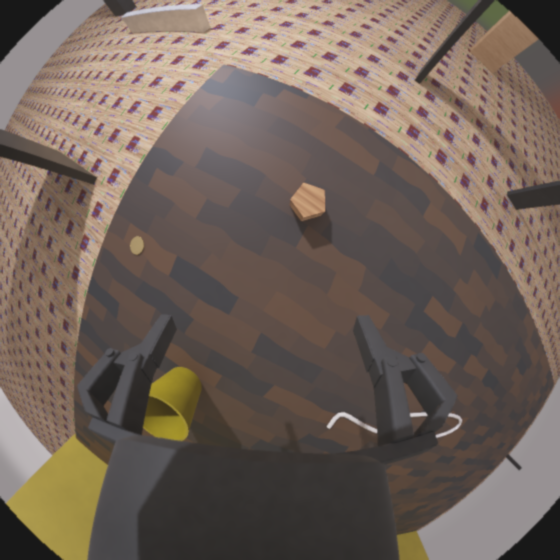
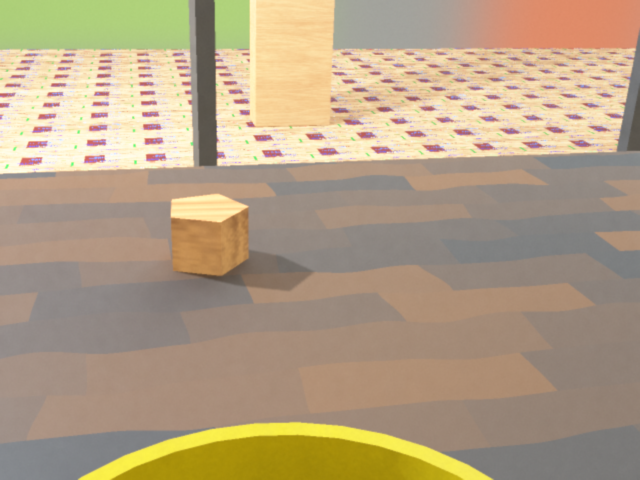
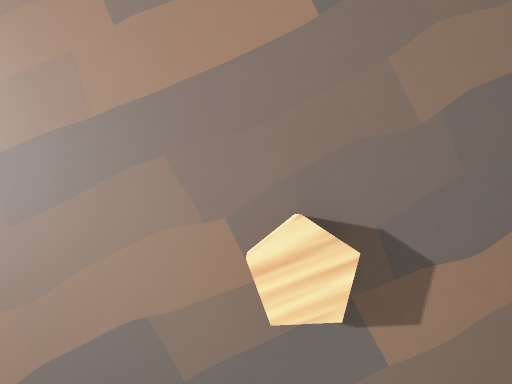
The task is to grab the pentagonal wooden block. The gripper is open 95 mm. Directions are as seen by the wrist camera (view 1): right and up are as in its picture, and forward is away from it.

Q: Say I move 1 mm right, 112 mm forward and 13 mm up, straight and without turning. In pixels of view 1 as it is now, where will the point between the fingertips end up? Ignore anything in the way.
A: (271, 289)

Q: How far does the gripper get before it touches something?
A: All the way

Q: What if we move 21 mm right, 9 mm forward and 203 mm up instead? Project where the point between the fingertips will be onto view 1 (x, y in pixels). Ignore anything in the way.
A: (294, 59)

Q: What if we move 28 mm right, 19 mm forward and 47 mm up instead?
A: (311, 238)
